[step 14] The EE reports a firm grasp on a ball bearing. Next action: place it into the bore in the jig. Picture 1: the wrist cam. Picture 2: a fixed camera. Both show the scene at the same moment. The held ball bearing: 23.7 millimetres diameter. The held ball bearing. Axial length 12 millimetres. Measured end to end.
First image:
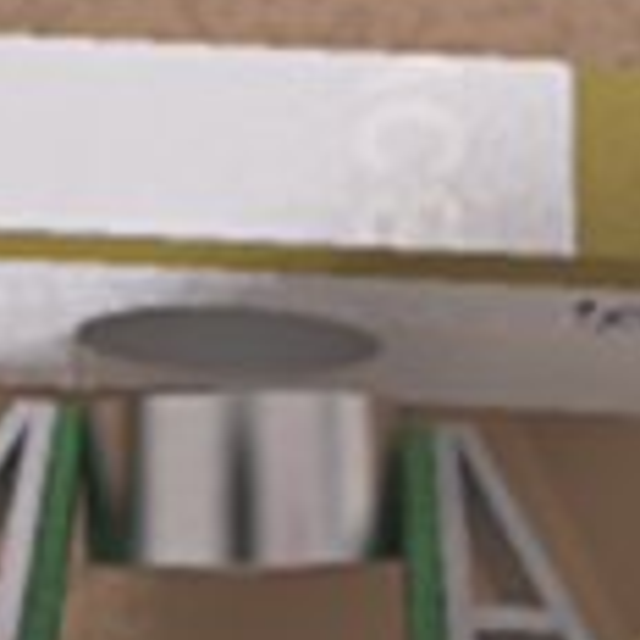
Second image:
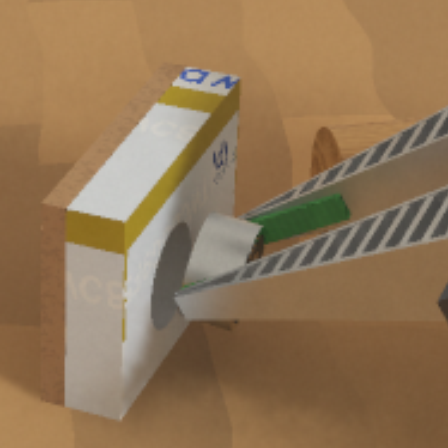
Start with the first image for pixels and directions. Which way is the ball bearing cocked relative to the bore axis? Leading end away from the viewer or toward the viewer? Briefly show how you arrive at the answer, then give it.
If it were straight, the ball bearing would be seen about 79° from end-on
It's seen about 87° from end-on
Its tail end leans 87 - 79 = 8° away from the viewer, so its leading end points toward the viewer
So: toward
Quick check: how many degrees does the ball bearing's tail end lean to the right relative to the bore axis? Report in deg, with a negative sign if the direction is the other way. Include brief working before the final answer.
Leading end at (239, 402)
10 mm back along its center line: (242, 541)
If it were straight, that would be at (233, 540)
The difference has a component of 8.9 px to the right
At about 13.6 px/mm, that's 8.9 / 13.6 = 0.7 mm
Its tail end leans asin(0.7 / 10) = 4° that way, so its leading end points to the left
So: 4
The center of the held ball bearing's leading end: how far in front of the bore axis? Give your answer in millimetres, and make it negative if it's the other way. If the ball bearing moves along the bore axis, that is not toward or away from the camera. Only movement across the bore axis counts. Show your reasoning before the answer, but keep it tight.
The first image: leading end at (239, 402), bore at (227, 343)
The second image: leading end at (197, 263), bore at (171, 276)
Let g be the gap along the axis, d the offset away from the first image's camera, and s the offset to the right in the first image
s ≈ 1.1 mm
In the first image it looks 4.3 mm out along the axis: 0.98 g + 0.22 d = 4.3
In the second image it looks -3.9 mm across the axis (down is positive): 0.83 d - 0.55 s = -3.9
Solving: g = 5.3 mm, d = -4.0 mm
So: 4.0
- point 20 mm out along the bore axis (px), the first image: (214, 610)
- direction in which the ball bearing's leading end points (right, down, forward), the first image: [-0.02, -0.97, 0.23]
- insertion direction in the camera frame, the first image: [0.05, -0.93, 0.36]
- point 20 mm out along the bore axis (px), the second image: (260, 296)
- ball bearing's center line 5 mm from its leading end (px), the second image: (219, 270)
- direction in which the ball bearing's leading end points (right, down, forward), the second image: [-0.89, -0.29, 0.35]
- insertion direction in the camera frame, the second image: [-0.86, -0.21, 0.47]
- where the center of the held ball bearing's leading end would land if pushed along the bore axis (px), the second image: (173, 258)
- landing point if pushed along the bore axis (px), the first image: (243, 332)
